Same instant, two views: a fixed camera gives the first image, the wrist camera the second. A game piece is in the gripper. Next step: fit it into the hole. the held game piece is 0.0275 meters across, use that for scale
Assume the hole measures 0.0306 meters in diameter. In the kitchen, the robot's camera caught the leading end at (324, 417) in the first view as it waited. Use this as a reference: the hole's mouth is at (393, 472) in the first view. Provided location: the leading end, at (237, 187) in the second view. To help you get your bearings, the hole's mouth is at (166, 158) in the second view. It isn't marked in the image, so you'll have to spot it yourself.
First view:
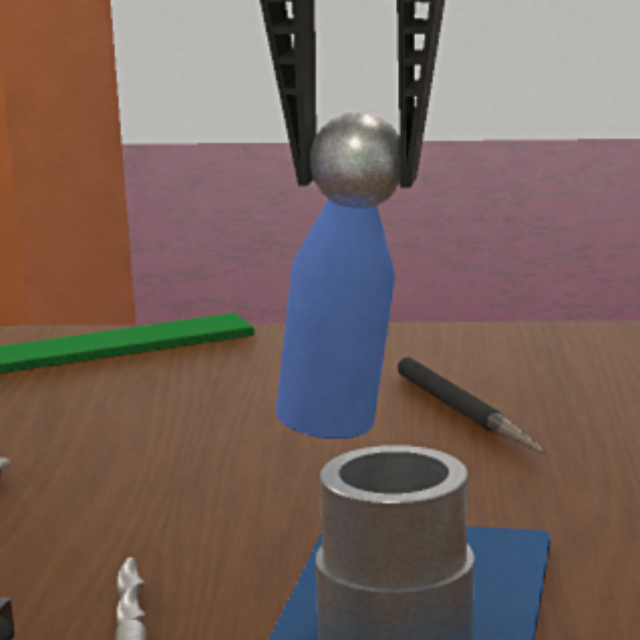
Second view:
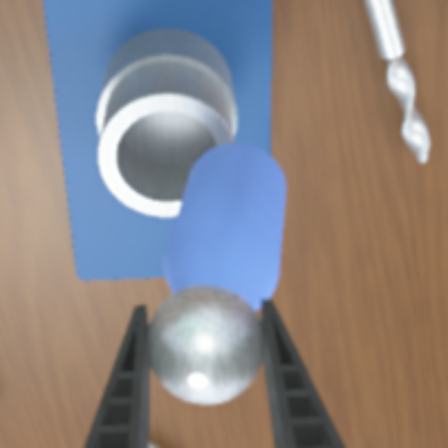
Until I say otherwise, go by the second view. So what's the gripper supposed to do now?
Tilt the game piece's back end 9° right and 3° farther from the camera, pivoting on its leading end. Move the game piece 20 mm left and 4 mm closer to the camera. Then push it straight in.
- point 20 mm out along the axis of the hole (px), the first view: (393, 403)
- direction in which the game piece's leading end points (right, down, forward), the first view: [-0.13, 0.88, 0.45]
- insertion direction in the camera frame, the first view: [0.01, 0.92, 0.39]
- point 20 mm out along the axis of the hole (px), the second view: (166, 191)
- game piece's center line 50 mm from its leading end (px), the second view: (217, 283)
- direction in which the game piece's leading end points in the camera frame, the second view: [0.17, -0.45, 0.88]
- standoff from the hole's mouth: 14 mm
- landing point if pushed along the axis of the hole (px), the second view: (233, 164)
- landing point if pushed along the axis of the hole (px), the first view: (326, 464)
